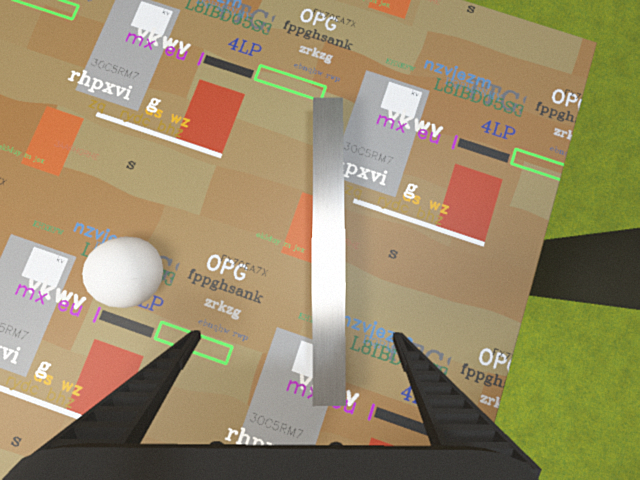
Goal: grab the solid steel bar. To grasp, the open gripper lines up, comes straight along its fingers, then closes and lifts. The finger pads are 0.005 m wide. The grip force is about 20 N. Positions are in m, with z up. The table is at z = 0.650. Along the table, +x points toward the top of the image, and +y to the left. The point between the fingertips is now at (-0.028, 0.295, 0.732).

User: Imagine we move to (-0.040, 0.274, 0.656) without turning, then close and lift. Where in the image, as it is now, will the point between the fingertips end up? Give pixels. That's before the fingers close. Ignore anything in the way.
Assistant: (328, 328)

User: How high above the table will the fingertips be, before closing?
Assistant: 0.006 m

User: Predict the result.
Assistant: It swings in the fingers, since they grip too far from its center of mass.
